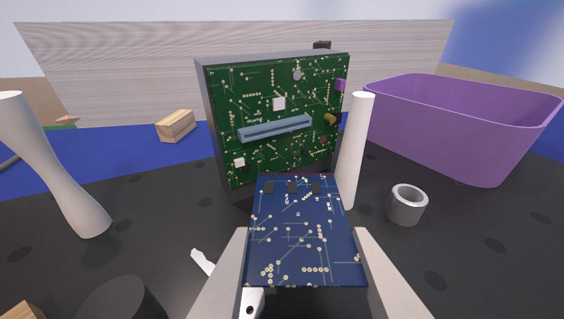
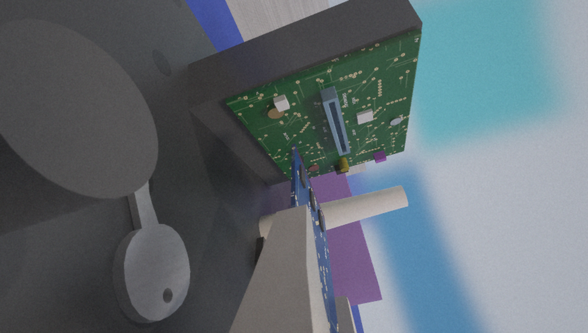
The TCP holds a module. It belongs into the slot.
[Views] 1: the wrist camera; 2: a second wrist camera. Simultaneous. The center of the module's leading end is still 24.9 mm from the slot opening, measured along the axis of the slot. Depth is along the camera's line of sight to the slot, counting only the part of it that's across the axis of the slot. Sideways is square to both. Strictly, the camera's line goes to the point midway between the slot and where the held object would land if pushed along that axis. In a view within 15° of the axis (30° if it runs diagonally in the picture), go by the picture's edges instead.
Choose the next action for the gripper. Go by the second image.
Swing the module's rear end 3 deg right and 28 deg farther from the camera, pivoting on its leading end. Move the module 21.4 mm right. Then slide it straight in.
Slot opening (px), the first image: [279, 129]
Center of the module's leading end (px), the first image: [295, 173]
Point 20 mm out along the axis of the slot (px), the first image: [294, 141]
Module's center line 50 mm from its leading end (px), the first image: [301, 241]
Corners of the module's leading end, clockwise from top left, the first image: [258, 172], [332, 172], [331, 174], [258, 174]
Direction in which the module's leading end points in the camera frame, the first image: [0.00, -0.58, 0.82]
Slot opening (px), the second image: [338, 131]
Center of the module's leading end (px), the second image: [309, 183]
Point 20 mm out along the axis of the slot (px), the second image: [349, 164]
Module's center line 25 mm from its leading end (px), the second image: [312, 221]
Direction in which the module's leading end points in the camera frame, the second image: [0.00, -0.58, 0.82]
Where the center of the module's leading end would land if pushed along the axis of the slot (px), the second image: [300, 142]
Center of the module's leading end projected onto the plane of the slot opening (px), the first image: [277, 155]
